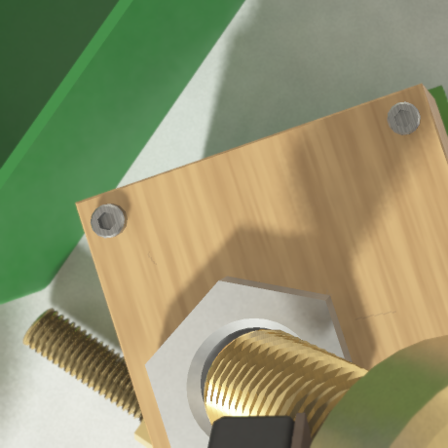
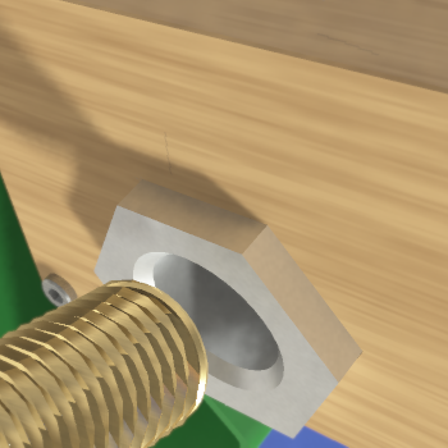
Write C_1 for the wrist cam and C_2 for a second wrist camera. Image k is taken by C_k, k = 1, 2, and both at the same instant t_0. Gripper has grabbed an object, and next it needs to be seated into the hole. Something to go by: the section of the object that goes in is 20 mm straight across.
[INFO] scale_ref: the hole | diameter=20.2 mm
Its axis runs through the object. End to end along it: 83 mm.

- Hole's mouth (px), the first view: (252,384)
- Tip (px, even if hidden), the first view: (258,385)
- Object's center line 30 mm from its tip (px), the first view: (324,427)
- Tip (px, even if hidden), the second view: (143,351)
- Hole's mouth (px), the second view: (205,322)
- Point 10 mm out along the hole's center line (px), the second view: (162,372)
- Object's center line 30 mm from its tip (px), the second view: (10,432)
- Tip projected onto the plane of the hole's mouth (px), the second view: (190,297)
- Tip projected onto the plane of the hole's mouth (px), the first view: (271,370)
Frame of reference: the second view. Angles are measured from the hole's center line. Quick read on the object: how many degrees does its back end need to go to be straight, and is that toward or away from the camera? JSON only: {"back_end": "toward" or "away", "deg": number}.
{"back_end": "away", "deg": 30}
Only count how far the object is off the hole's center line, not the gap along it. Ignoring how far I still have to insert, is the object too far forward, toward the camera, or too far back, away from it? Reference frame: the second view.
It's too far forward.
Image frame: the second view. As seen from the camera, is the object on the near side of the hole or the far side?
near
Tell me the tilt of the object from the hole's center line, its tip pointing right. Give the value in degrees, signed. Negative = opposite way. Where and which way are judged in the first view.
-31
